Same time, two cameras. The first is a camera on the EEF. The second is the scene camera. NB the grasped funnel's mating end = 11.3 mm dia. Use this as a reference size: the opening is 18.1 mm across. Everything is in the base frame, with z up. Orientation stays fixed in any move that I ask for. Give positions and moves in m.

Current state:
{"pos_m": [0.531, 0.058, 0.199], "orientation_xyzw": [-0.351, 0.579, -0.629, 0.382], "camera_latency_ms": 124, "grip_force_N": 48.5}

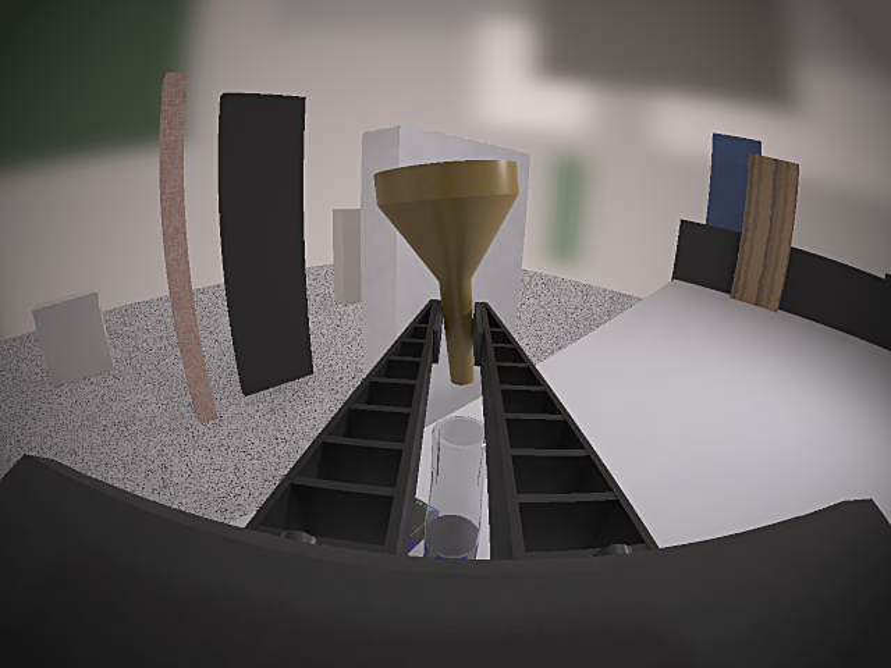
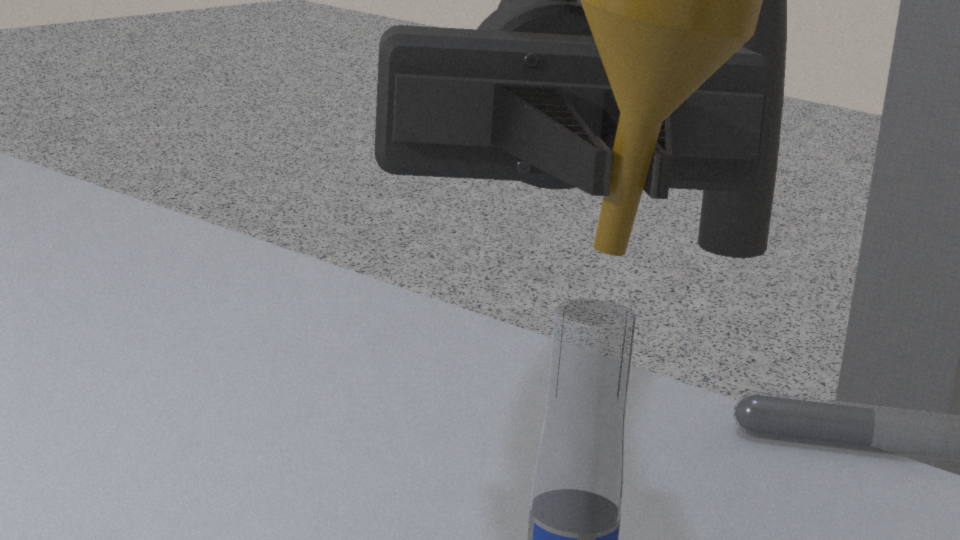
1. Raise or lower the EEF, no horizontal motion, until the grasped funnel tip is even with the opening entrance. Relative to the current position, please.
[0.000, 0.000, -0.020]

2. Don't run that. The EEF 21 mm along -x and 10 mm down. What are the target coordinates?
[0.510, 0.058, 0.189]
